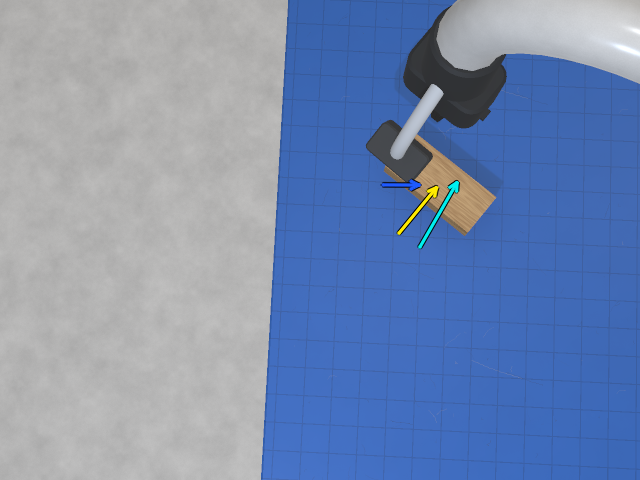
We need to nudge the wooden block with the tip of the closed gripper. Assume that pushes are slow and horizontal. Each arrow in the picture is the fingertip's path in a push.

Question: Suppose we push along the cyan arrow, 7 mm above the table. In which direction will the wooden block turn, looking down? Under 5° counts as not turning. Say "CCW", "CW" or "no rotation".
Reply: CCW
